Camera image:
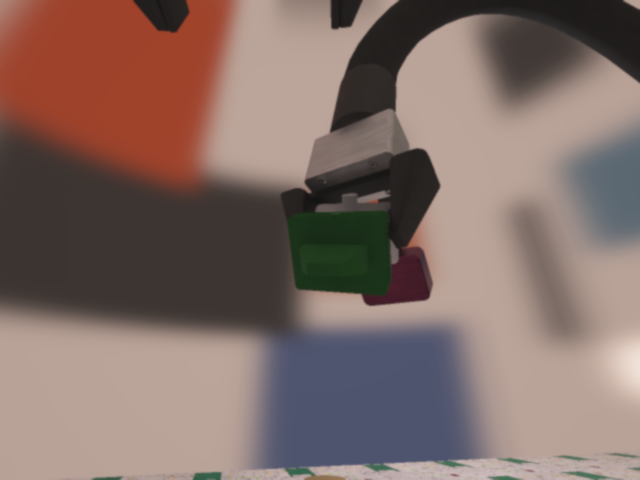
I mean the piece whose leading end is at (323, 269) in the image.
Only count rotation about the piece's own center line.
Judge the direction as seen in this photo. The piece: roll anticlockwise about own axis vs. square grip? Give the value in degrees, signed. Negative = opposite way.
-14

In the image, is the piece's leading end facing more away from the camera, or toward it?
Toward
